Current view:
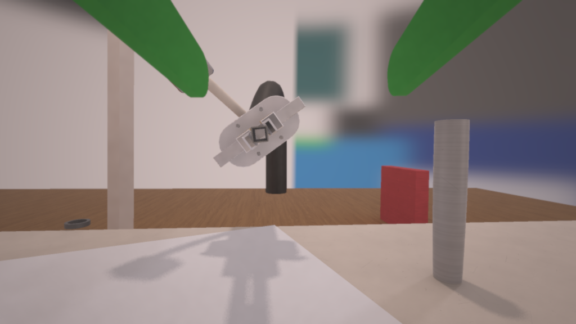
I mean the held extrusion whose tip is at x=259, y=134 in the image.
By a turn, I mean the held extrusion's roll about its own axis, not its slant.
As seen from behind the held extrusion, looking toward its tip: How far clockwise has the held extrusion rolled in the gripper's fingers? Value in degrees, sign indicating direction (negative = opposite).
-30
